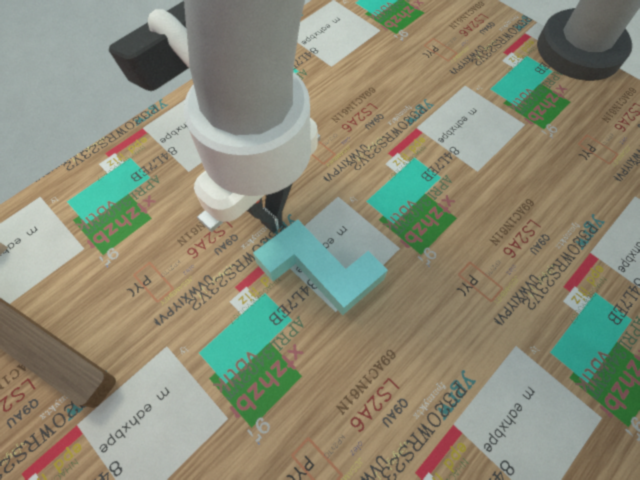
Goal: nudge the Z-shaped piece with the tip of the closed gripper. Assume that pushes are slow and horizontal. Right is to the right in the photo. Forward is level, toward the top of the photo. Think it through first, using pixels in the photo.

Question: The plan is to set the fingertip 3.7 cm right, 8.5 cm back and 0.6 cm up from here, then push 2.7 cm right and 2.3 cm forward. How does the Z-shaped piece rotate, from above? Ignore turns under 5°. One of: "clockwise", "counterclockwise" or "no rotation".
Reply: Center of mass: [319, 266]
Path: [313, 318] to [348, 289]
Looking along the push, its line passes 3.0 cm right of the center of mass.
Pushing on the right turns it counterclockwise.
Answer: counterclockwise
